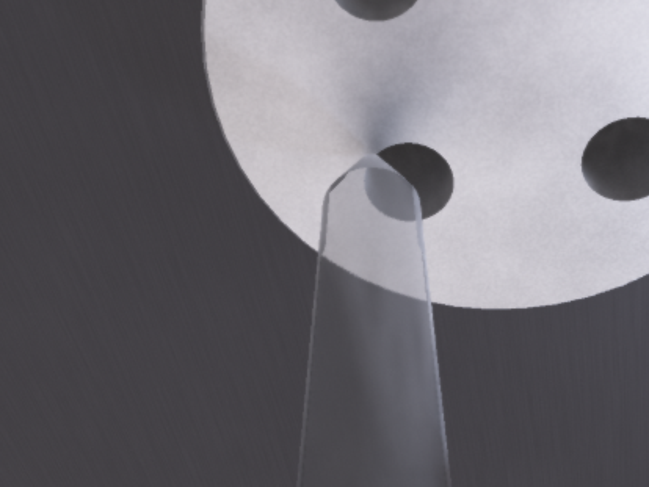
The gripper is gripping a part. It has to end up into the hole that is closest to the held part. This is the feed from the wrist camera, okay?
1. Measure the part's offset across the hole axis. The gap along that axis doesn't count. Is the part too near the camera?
Yes
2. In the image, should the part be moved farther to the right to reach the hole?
Yes
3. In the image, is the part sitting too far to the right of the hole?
No
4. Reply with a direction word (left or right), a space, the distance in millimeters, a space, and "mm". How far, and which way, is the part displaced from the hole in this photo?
left 9 mm
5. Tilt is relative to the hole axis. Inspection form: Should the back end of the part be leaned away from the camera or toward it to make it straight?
The back end should be leaned 4° toward the camera.
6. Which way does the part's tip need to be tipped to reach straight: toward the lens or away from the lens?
Away from the lens, by 4°.
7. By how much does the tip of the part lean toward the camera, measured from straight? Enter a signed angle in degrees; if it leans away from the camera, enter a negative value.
4°
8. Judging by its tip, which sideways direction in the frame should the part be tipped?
Right
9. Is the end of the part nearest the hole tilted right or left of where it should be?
left
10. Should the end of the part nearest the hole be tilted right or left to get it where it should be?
right
